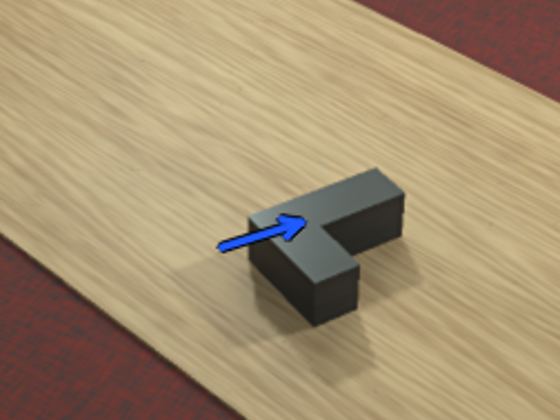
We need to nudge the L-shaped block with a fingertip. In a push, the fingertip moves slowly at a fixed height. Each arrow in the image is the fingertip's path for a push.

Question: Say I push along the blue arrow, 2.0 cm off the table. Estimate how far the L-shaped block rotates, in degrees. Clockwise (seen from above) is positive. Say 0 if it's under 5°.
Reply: 33

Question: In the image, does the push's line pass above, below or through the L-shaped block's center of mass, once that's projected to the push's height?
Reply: Above it

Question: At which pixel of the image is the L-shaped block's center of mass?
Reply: [323, 241]

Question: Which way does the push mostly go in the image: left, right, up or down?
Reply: right

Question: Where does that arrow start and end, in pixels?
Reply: From [221, 247] to [301, 222]
